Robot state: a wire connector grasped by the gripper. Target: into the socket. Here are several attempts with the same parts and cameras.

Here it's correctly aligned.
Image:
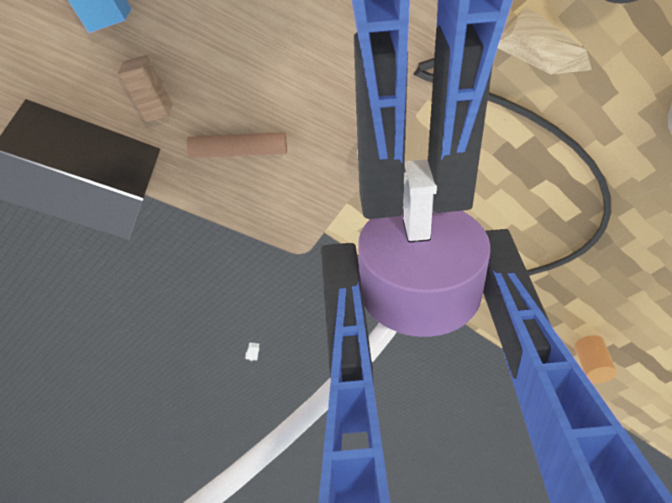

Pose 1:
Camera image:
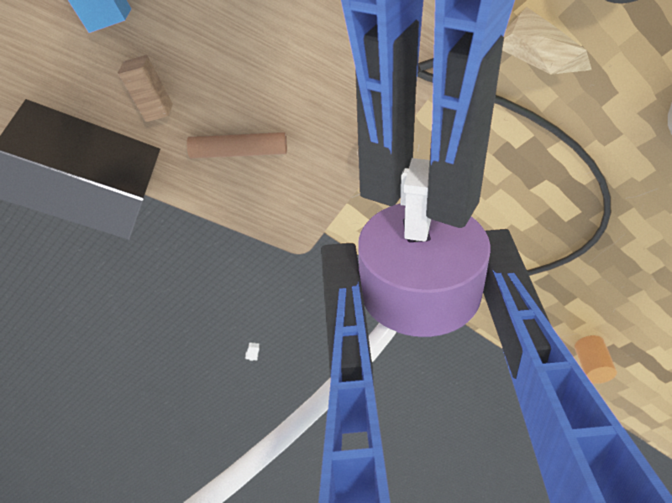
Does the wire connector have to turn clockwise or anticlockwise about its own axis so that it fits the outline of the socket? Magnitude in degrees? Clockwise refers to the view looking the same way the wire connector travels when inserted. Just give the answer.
anticlockwise, 19.0°

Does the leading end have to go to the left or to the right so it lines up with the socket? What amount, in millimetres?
0 mm

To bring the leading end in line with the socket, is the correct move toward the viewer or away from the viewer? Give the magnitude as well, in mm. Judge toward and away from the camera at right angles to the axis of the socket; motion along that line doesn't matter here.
away, 1 mm

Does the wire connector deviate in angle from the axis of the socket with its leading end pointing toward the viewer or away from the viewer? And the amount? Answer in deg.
0.0°

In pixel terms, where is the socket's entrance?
[416, 229]

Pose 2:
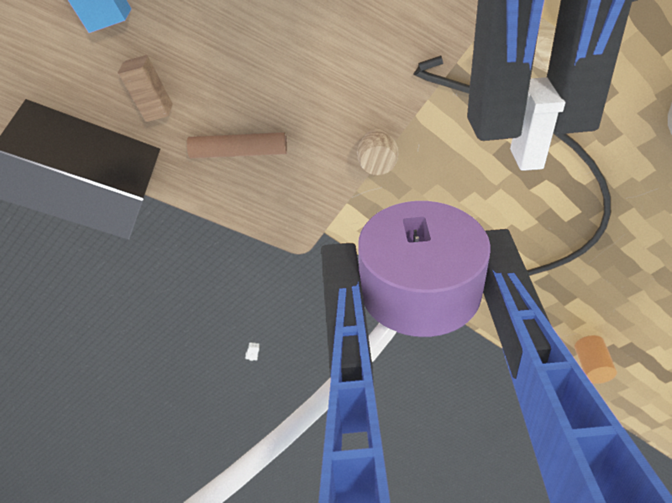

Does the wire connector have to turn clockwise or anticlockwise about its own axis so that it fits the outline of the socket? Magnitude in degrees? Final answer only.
clockwise, 0.1°

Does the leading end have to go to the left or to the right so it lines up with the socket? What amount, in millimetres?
left, 22 mm

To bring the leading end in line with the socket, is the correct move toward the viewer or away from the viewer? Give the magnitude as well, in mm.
toward, 7 mm

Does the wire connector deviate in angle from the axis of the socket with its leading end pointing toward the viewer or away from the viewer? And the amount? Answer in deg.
toward, 0.3°

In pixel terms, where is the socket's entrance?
[416, 229]

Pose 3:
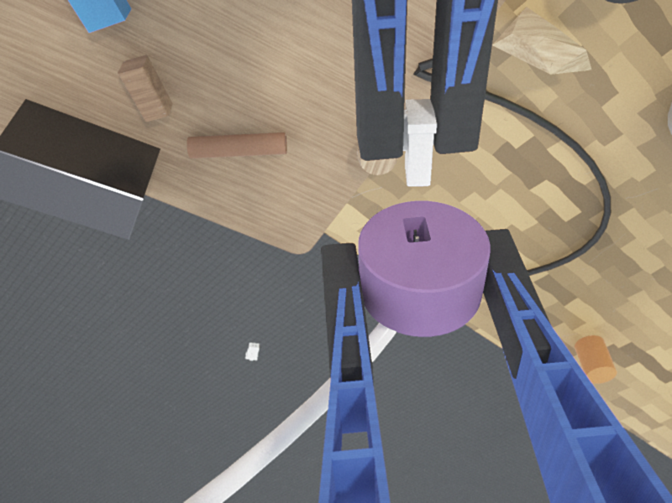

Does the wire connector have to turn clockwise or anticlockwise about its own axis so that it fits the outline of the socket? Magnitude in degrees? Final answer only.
anticlockwise, 5.5°

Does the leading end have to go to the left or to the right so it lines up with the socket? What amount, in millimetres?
0 mm

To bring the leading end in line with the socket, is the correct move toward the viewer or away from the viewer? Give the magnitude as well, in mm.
toward, 3 mm

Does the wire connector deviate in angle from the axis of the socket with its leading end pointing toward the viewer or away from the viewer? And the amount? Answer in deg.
0.0°

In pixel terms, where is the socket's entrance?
[416, 229]

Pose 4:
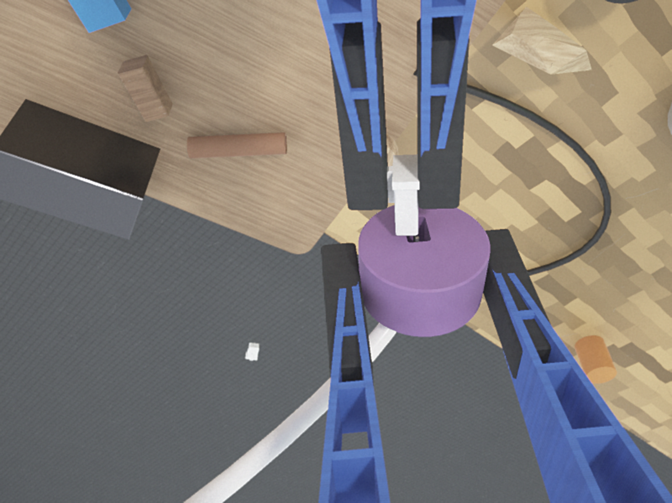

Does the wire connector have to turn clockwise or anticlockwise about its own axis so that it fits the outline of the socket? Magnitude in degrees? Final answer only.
anticlockwise, 9.0°

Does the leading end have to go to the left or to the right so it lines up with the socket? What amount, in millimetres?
right, 2 mm

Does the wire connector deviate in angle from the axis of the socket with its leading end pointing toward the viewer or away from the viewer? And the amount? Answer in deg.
away, 0.5°

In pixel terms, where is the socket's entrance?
[416, 229]

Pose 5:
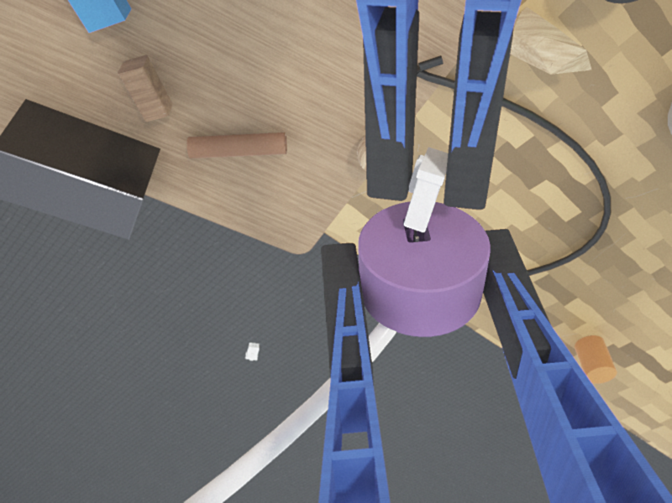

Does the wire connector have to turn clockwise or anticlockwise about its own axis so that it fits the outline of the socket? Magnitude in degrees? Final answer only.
anticlockwise, 23.0°

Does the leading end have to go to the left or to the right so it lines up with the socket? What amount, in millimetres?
0 mm

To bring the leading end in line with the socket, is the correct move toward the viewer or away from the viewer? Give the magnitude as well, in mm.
0 mm

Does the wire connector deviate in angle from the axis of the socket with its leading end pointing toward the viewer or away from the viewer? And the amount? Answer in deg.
toward, 2.7°

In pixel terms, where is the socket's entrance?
[416, 229]

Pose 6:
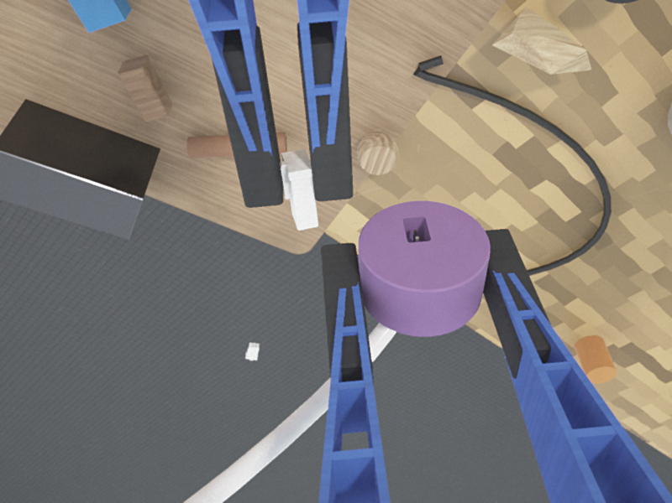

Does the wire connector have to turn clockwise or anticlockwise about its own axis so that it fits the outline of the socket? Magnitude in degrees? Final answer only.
clockwise, 10.1°

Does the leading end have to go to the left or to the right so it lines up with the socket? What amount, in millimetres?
right, 26 mm

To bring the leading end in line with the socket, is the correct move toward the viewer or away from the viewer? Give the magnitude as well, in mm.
toward, 4 mm

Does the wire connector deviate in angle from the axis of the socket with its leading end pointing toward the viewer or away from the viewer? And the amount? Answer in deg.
toward, 7.0°

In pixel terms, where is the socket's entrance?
[416, 229]

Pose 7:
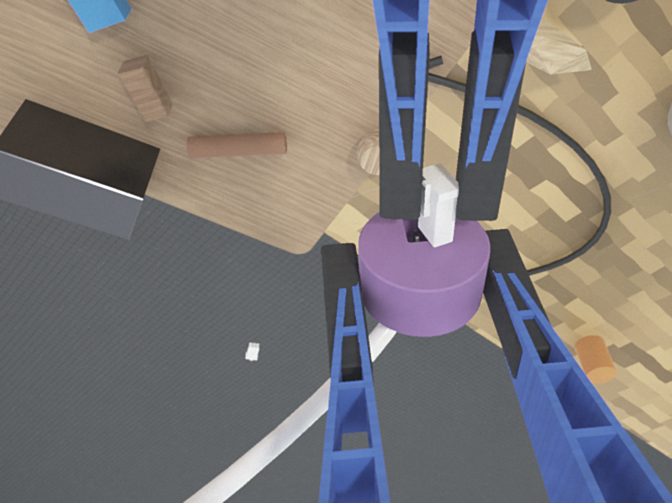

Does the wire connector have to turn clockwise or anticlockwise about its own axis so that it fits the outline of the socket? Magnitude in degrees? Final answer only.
clockwise, 17.7°

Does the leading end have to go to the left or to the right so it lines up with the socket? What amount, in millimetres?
left, 4 mm

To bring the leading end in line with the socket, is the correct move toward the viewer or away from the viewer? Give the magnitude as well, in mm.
away, 1 mm

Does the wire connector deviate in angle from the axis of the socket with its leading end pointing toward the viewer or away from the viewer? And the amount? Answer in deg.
0.0°

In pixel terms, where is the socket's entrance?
[416, 229]
